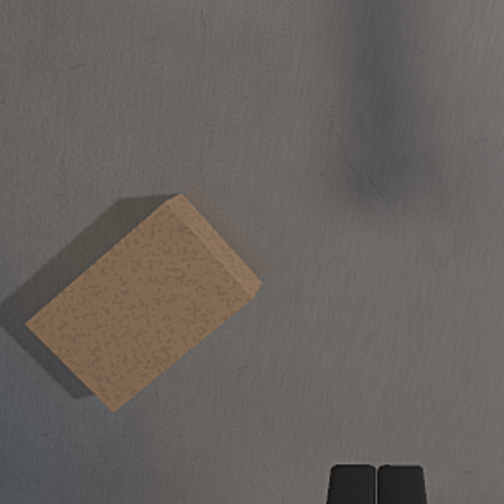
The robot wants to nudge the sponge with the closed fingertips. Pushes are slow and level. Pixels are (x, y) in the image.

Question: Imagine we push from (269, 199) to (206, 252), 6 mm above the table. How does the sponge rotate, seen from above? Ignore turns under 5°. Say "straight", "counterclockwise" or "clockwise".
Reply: straight
